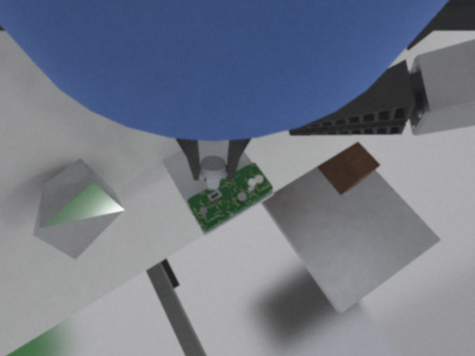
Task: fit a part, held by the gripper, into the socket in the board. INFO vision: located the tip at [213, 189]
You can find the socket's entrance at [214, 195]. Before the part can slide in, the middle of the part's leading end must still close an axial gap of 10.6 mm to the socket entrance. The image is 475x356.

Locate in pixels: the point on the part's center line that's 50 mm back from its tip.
[213, 169]
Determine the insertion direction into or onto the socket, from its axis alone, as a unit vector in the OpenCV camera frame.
[0.04, 0.41, 0.91]
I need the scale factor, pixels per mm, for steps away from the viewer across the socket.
1.1
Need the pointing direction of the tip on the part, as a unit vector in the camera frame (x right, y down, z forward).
[0.00, 0.32, 0.95]
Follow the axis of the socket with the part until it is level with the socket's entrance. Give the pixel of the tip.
[213, 193]
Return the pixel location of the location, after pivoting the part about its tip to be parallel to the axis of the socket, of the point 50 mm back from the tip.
[210, 162]
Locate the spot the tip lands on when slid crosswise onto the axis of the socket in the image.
[214, 191]
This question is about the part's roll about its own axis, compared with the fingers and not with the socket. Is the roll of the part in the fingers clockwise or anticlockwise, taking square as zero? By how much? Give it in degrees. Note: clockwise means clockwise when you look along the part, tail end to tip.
Hard to tell from this view: probably between 23.0° clockwise and 7.0° anticlockwise. I'd look again from closer, or from another side.
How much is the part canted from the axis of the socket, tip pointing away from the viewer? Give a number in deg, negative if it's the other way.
5.7
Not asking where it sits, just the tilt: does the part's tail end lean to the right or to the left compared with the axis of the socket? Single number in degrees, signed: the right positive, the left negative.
1.6
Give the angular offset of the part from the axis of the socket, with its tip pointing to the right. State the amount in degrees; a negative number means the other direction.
-1.6
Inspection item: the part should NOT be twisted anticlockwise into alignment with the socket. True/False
False
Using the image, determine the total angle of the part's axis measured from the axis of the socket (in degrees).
5.9°
